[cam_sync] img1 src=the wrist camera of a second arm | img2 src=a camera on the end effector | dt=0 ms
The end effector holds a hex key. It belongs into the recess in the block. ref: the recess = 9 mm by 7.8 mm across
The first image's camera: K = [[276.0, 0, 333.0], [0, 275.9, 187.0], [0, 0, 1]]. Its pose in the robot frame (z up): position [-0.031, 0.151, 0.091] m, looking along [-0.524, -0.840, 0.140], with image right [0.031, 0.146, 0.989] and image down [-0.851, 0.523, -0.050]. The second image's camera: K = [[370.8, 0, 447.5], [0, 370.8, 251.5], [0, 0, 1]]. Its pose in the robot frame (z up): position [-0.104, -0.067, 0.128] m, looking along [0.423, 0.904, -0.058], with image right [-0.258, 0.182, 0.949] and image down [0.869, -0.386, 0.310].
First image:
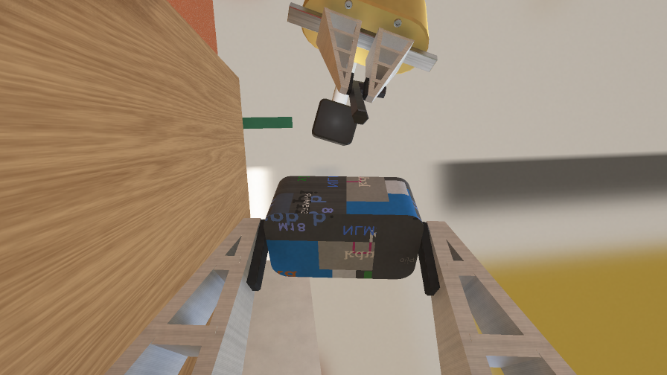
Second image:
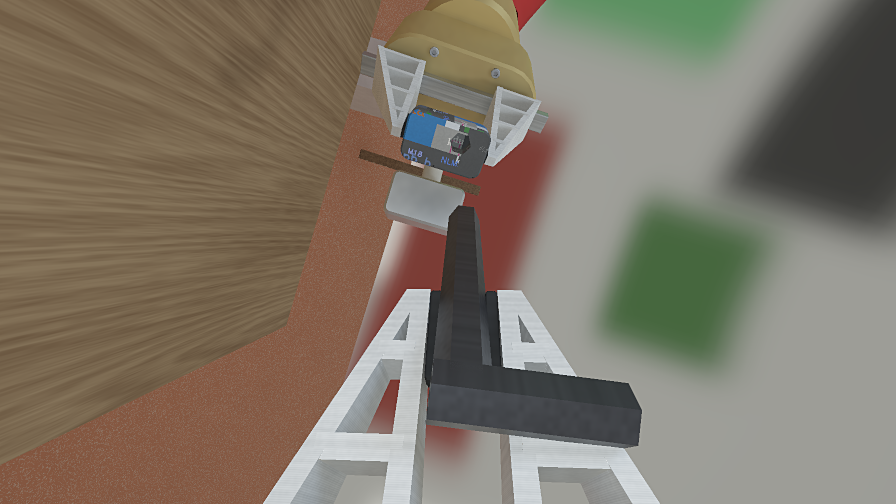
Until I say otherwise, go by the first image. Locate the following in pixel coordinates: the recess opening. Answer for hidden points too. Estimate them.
(363, 214)

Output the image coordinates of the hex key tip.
(360, 117)

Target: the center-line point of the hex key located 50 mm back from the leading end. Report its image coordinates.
(354, 90)

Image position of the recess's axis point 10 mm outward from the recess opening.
(361, 194)

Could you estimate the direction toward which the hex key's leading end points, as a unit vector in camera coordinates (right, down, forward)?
[-0.01, 0.55, -0.83]

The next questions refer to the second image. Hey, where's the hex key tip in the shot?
(464, 218)

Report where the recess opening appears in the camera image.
(460, 143)

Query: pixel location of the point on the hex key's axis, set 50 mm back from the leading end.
(462, 347)

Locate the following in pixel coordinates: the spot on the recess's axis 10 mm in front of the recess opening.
(460, 149)

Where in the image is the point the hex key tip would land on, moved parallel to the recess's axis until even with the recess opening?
(460, 158)

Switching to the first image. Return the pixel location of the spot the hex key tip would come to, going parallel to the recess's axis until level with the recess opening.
(371, 198)

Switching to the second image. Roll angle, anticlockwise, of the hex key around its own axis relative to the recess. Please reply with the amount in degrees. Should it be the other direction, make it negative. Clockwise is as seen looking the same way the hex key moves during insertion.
10

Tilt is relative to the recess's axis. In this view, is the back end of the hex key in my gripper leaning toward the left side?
Yes

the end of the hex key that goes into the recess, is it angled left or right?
right

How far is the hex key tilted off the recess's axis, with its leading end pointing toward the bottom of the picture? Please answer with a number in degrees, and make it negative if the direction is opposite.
1

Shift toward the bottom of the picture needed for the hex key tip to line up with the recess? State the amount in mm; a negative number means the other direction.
-6.1

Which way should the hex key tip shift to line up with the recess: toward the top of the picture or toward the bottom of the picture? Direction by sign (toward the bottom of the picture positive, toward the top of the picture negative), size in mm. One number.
-6.1

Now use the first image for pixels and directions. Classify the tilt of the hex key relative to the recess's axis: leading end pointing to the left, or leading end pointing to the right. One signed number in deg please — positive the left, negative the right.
-2

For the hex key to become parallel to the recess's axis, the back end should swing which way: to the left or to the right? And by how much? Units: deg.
right, 2 degrees

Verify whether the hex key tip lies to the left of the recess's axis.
no
